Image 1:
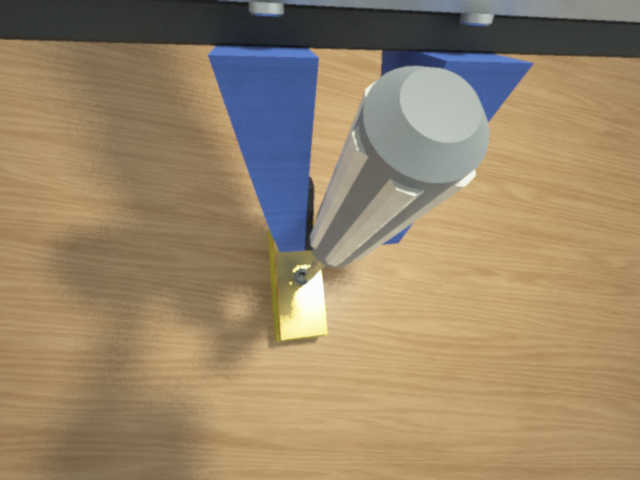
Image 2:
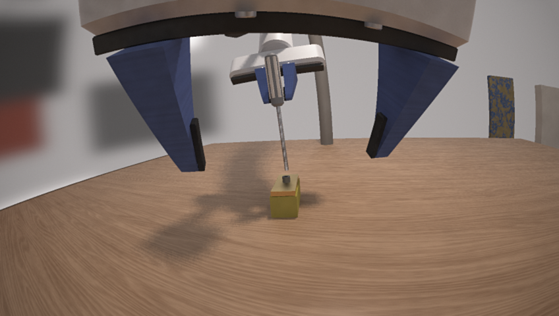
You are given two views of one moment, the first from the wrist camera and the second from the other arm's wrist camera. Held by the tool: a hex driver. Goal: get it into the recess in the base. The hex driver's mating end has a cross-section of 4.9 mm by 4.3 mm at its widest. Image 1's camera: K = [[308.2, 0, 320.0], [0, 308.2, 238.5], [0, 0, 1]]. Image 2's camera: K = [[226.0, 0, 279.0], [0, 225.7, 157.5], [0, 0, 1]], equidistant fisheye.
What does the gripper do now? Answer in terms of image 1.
Tilt the hex driver's rear end 4° right, pivoting on its leading end. Move the hex driver 1.8 mm left and 1.3 mm up in the image. Then guide it straight in.
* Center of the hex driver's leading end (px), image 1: (308, 277)
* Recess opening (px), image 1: (302, 276)
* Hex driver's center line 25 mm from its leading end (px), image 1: (313, 270)
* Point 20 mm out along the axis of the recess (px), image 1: (308, 271)
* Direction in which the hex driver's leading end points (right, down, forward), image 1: [-0.14, 0.25, 0.96]
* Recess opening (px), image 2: (286, 176)
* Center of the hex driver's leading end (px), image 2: (286, 170)
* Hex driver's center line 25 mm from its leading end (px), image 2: (284, 149)
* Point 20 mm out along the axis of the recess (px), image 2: (284, 160)
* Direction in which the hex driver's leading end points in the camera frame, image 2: [0.14, 0.97, 0.18]
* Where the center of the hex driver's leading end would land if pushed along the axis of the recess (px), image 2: (287, 176)
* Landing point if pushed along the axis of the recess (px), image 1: (306, 278)
